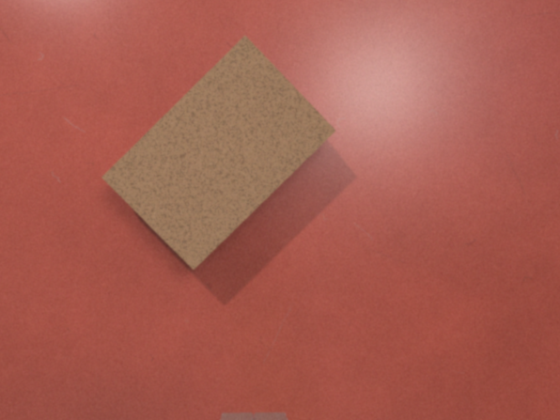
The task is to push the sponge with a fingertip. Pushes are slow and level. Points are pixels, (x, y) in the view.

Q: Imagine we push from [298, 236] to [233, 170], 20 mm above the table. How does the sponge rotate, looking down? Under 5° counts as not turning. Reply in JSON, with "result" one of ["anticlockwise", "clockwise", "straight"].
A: {"result": "straight"}
